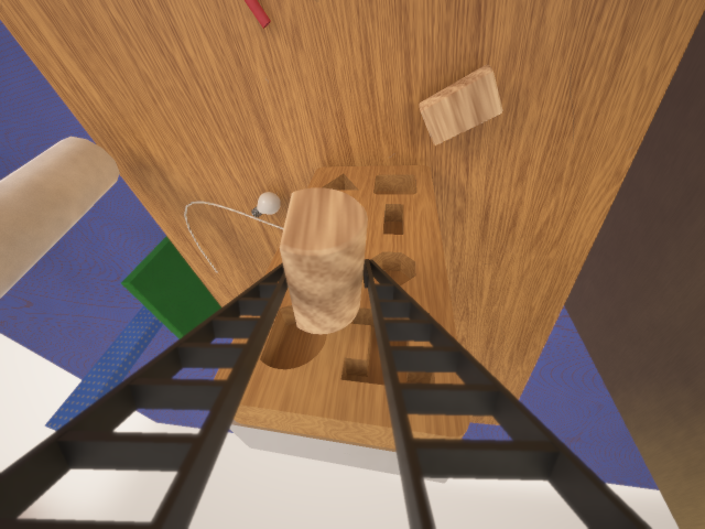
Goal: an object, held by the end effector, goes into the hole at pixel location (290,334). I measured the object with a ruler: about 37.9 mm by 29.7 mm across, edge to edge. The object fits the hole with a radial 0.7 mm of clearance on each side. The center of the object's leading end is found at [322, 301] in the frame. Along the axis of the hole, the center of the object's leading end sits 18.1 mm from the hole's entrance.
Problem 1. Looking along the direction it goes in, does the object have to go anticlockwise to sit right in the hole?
No
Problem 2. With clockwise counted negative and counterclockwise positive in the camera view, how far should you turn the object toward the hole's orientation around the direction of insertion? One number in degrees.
-8°
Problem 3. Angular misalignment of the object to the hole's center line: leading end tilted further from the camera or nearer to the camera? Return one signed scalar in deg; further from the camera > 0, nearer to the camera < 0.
+6
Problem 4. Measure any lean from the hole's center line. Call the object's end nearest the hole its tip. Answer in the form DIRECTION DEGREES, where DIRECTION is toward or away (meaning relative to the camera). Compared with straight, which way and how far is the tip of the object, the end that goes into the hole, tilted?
away 6
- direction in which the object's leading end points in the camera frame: [0.01, 0.68, 0.74]
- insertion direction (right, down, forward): [0.09, 0.73, 0.67]
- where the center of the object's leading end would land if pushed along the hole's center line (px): [326, 322]
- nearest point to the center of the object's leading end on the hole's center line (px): [283, 313]
